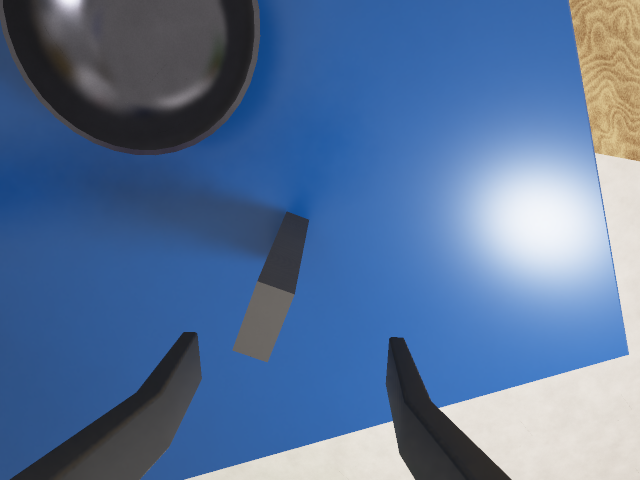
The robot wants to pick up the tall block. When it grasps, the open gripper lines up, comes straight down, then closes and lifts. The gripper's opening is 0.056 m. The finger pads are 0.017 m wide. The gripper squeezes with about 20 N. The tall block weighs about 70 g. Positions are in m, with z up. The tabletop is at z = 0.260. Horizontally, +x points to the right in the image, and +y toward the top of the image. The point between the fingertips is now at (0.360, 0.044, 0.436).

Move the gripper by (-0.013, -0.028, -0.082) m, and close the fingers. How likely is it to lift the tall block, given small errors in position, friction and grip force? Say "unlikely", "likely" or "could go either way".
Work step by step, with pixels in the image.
Open fingertips: (230, 308) and (338, 310)
Their height above the table: 0.093 m
Way in: clear.
The fingers overlap it by 0.026 m from their tips.
Width at the pads: 0.023 m
Once gripped, the pads press on it head-on.
Weight: about 70 g
Center of mass: (279, 270), 0.008 m horizontally from the middle of where it's gripped
The pads can hold that.
Answer: likely

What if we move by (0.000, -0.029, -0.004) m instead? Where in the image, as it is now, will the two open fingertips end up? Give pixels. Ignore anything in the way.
(211, 425) and (381, 430)

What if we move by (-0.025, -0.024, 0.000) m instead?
(130, 419) and (304, 424)

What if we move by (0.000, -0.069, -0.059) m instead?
(250, 404) and (364, 407)

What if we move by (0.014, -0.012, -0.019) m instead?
(257, 355) and (417, 359)

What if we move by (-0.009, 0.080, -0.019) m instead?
(162, 72) and (362, 74)

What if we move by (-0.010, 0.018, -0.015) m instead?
(178, 279) and (352, 283)

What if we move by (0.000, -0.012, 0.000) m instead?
(203, 389) and (385, 394)
